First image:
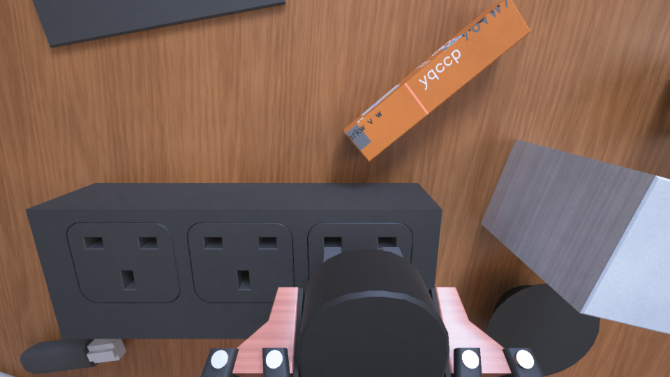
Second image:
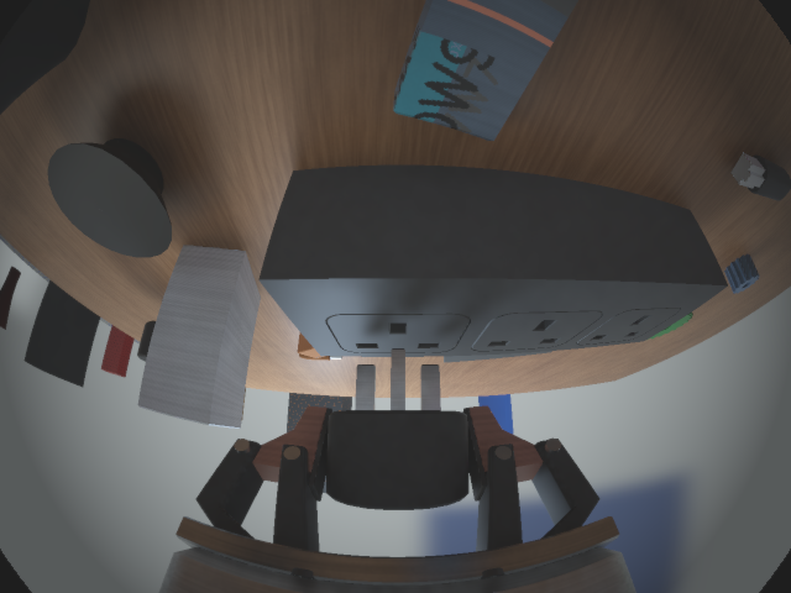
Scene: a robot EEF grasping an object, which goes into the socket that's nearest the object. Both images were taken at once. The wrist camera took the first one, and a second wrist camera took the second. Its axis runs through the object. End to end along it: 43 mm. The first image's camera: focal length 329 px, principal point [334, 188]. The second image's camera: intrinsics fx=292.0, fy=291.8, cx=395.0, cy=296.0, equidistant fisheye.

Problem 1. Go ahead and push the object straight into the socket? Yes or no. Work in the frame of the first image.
Yes. It's lined up and straight, so guide it straight in.
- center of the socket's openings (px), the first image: [359, 264]
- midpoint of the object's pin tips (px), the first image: [360, 273]
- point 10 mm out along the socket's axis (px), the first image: [361, 277]
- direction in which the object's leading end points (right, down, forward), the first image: [0.00, -0.28, 0.96]
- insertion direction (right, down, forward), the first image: [0.00, -0.28, 0.96]
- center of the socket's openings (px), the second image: [398, 337]
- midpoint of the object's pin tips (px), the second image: [398, 358]
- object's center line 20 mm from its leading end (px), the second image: [397, 421]
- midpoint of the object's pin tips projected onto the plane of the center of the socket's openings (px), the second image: [398, 337]
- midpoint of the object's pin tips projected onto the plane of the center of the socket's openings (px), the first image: [359, 264]
